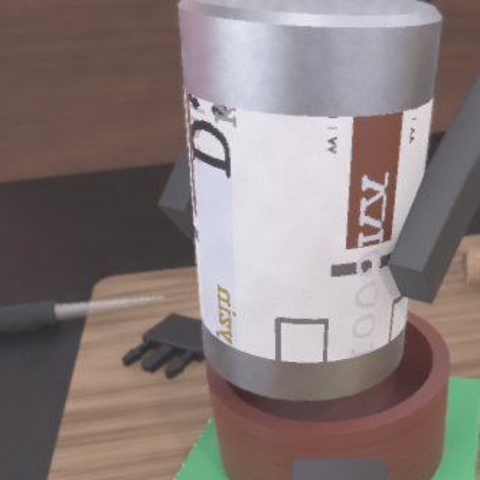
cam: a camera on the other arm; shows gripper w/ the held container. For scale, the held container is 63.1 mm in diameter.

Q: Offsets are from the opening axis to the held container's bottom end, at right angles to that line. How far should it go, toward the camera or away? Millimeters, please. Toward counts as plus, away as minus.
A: -4.3 mm

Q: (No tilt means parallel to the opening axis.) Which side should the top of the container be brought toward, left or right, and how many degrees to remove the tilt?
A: Left, 5°

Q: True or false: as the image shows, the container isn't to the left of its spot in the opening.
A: False

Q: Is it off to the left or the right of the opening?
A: left
